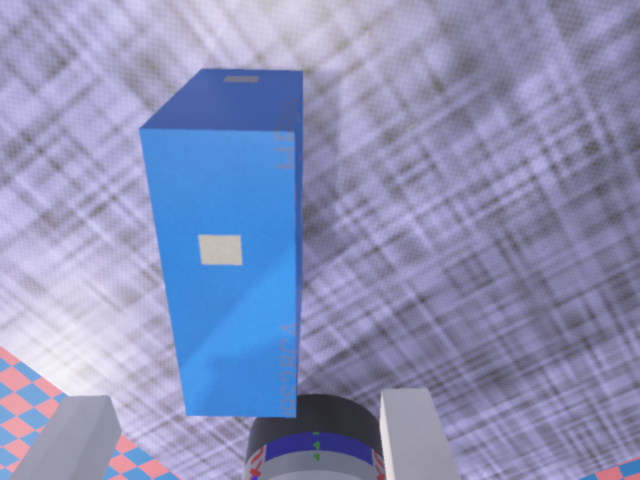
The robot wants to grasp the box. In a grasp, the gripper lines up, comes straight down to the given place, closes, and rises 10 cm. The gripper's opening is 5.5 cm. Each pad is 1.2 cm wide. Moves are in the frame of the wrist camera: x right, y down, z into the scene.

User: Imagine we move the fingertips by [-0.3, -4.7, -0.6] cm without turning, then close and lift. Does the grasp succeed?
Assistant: Yes

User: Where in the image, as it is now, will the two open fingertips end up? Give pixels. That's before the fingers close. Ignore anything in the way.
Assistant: [90, 184] and [371, 176]

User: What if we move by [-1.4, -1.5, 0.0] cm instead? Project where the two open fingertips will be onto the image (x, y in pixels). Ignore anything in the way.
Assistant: [49, 343] and [312, 337]

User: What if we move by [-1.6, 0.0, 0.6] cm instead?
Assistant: [54, 405] and [304, 400]
